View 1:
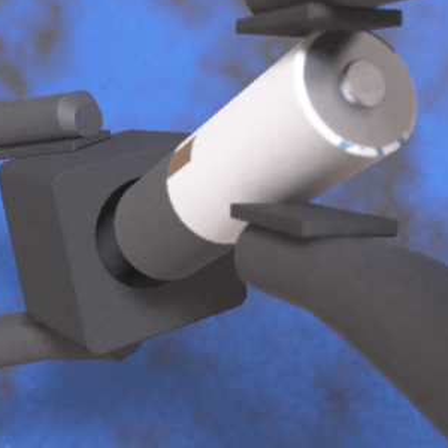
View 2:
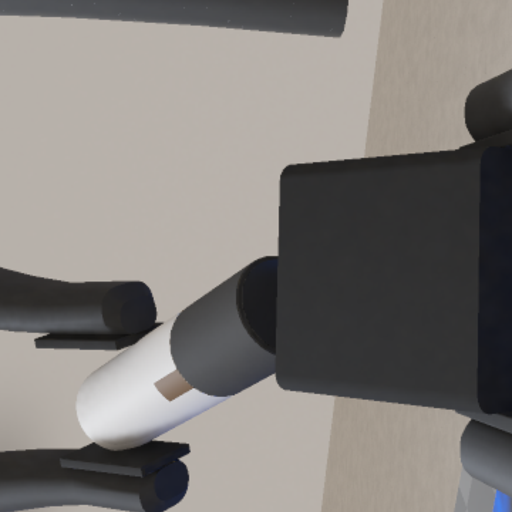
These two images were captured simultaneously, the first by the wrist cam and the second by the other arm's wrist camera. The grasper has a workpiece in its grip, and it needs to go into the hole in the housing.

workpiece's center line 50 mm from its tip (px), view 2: [118, 408]
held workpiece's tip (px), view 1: [163, 228]
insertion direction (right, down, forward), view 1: [-0.48, 0.03, 0.88]
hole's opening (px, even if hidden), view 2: [350, 290]
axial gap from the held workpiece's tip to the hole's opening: 10 mm
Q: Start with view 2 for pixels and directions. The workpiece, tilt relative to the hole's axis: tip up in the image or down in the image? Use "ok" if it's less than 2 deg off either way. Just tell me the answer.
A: up
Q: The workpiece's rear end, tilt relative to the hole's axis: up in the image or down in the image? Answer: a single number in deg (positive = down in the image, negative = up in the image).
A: 21
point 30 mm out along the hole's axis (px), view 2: [204, 287]
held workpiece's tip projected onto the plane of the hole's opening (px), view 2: [340, 307]
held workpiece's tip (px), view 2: [285, 305]
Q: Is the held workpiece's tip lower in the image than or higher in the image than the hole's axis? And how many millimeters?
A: lower, 2 mm
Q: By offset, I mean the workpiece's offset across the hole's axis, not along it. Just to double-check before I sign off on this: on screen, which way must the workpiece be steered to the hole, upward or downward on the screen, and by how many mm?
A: Upward, 2 mm
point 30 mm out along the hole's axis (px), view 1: [244, 258]
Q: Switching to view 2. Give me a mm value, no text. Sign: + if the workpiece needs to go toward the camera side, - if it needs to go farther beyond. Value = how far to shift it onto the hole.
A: -2
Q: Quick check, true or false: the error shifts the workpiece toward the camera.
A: True
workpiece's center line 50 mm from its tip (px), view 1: [359, 86]
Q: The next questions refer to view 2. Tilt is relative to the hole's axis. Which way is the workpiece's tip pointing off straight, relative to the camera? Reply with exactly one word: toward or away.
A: toward
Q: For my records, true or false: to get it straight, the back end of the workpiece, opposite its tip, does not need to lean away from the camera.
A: True
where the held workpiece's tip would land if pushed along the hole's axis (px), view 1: [134, 221]
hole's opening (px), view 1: [148, 232]
